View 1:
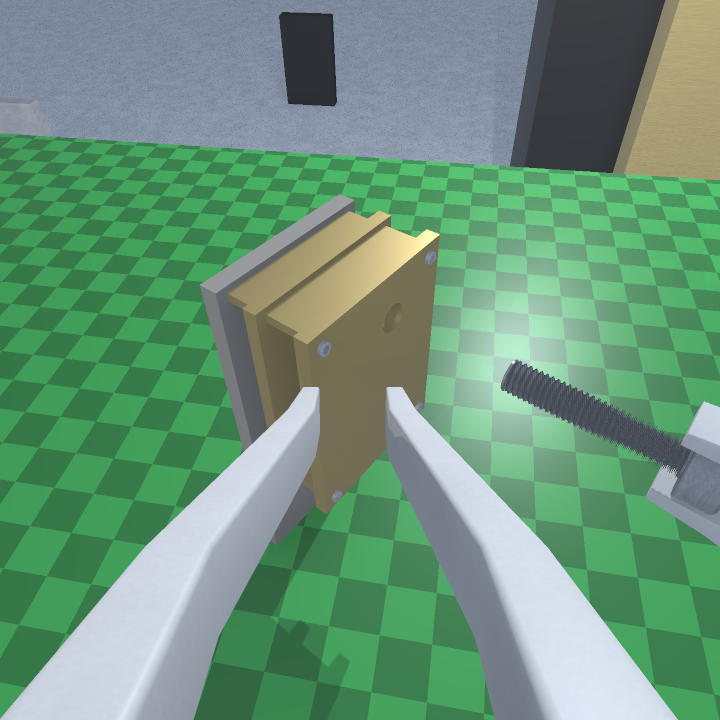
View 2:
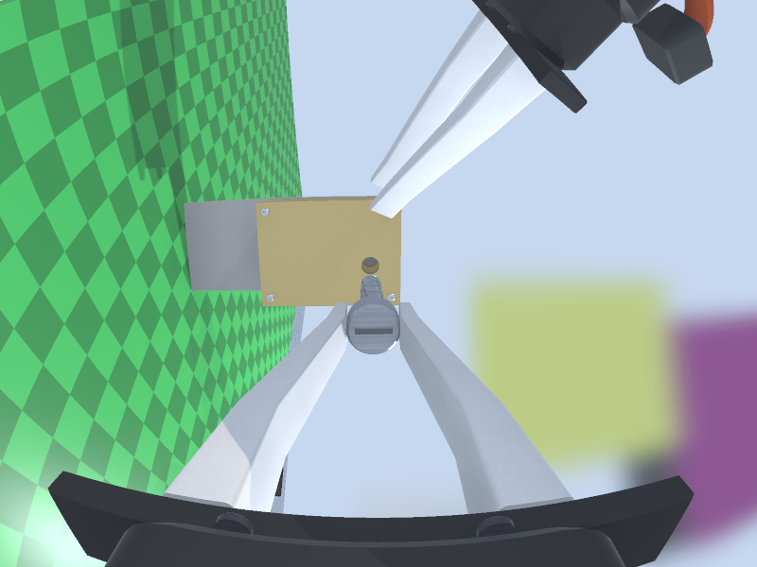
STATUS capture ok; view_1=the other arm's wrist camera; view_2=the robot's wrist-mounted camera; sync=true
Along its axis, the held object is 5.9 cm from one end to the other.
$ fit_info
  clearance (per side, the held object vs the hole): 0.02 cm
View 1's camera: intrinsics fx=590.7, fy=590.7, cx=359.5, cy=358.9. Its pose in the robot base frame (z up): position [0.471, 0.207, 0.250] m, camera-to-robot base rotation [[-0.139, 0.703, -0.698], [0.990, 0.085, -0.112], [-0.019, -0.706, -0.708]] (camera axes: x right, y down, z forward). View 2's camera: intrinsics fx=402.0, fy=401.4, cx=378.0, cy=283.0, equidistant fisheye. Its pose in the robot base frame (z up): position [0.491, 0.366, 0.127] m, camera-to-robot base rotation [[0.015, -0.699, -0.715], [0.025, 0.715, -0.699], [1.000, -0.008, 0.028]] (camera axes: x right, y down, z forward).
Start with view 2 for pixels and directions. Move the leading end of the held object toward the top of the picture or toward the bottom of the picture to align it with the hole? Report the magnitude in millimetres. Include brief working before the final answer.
Leading end at [371, 284], hole at [370, 265]
Gap along the axis ≈ 40.1 mm
Pushed straight in, it lands at [370, 265]
Its miss has a component of 0.0 px toward the bottom of the picture
Scale that way ≈ 1.68 px/mm
Offset = 0.0 / 1.68 = 0.0 mm
Final answer: 0.0 mm

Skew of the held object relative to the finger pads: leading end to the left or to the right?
left
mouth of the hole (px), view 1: [392, 318]
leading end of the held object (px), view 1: [508, 374]
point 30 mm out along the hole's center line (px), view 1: [477, 359]
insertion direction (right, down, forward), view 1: [-0.79, -0.43, 0.45]
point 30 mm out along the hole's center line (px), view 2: [370, 279]
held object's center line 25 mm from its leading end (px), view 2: [371, 300]
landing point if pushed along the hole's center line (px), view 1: [392, 318]

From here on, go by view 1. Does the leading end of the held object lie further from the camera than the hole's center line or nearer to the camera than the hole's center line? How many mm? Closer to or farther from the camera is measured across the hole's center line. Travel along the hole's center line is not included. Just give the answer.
0.0 mm

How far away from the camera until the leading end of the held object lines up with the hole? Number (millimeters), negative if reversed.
0.0
